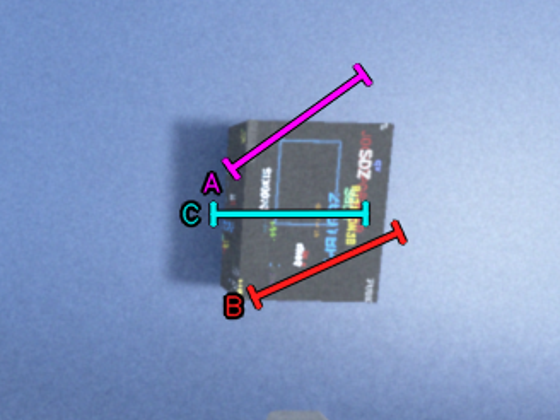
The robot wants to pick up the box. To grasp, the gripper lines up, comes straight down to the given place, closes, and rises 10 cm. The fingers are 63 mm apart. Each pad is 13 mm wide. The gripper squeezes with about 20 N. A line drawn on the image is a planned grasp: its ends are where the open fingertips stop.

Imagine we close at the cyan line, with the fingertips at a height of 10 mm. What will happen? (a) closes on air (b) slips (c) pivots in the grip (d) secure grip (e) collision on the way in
d
